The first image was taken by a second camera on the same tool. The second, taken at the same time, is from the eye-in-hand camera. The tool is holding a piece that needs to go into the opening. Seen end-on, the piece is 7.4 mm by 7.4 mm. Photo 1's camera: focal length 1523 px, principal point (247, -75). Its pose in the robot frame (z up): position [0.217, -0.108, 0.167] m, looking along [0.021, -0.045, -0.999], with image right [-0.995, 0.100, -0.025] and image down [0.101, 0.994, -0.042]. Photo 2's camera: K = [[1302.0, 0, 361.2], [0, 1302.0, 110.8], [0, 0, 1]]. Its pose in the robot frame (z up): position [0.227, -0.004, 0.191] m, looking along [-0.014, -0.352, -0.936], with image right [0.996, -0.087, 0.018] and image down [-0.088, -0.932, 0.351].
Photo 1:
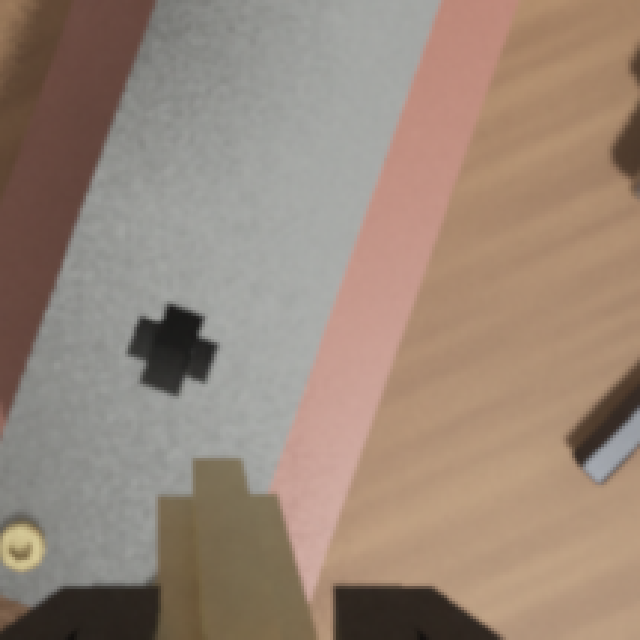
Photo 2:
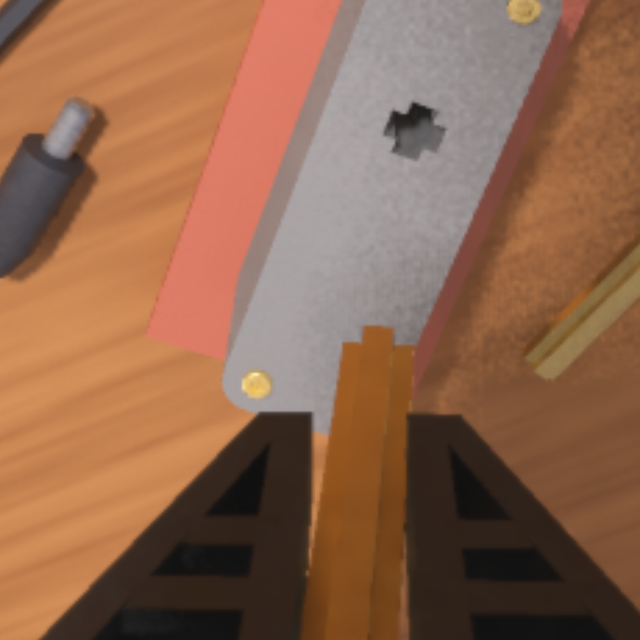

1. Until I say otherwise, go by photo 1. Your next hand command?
Swing the piece's rear end 5° left and 2° down in the image, pivoting on its leading end. Roll it 20° clockwise, as seen from its rear end. Shift the piece 7 mm left and 3 mm down in the image. Then slide it straight in.
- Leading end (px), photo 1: (216, 519)
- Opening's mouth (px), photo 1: (172, 349)
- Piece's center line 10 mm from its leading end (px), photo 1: (224, 575)
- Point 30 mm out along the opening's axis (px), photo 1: (144, 439)
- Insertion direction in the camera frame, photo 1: [0.03, 0.04, 1.00]
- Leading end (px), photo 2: (378, 355)
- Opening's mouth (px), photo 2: (414, 131)
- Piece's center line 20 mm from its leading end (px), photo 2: (365, 478)
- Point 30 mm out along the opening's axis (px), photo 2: (428, 221)
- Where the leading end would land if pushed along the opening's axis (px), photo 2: (366, 150)
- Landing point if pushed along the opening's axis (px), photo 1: (242, 319)
